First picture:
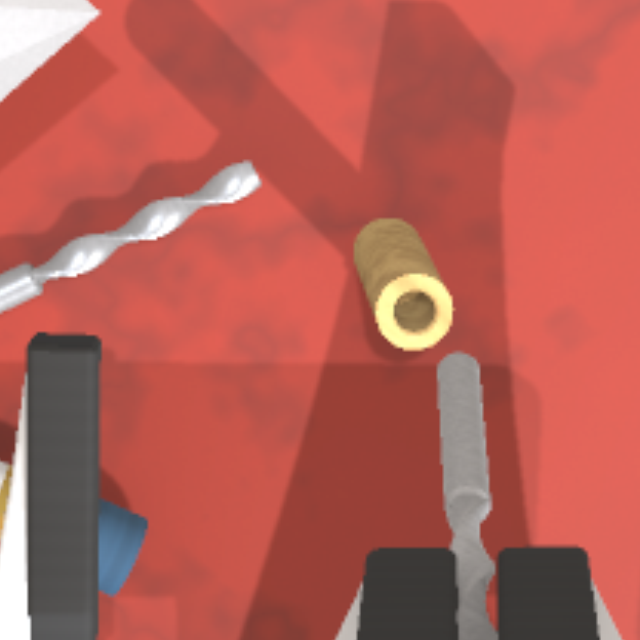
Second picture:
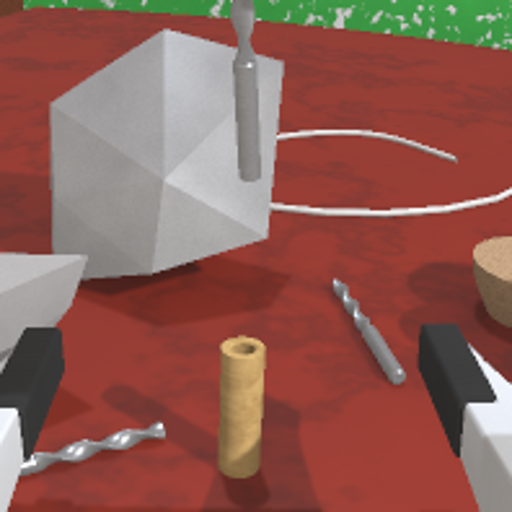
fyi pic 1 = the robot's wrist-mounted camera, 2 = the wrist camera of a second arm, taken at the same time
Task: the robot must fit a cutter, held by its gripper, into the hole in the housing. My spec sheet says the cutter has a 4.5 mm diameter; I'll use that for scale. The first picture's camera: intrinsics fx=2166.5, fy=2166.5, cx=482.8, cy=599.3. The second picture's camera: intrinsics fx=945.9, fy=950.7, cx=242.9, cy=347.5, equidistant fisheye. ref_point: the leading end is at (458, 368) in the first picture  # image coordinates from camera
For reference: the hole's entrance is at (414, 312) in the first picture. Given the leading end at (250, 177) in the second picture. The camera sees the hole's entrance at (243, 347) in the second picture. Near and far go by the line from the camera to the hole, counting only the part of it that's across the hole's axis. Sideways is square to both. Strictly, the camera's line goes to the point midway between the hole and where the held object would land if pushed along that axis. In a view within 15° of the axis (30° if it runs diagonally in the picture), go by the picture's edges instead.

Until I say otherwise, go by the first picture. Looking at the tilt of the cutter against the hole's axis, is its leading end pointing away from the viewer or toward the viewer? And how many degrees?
11° toward
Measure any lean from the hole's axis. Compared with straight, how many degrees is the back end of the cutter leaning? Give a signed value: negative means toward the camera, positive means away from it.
+11°
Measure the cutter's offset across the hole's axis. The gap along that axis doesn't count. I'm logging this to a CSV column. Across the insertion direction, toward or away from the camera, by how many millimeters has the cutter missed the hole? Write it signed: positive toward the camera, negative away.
3.2
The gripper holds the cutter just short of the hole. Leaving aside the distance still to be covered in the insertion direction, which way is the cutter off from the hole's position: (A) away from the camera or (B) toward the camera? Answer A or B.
B
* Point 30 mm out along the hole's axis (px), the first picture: (446, 383)
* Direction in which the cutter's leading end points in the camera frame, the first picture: [-0.05, -0.60, 0.80]
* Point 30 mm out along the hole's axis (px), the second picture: (248, 216)
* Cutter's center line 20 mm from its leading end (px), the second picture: (246, 89)
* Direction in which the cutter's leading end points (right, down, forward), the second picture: [0.04, 0.72, 0.69]
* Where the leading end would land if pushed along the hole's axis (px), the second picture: (243, 339)
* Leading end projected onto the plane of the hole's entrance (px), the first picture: (417, 282)
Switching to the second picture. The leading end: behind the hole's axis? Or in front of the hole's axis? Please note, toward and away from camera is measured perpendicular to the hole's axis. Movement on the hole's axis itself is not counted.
Behind
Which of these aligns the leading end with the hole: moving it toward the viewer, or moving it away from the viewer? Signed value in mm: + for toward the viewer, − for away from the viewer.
+3.7
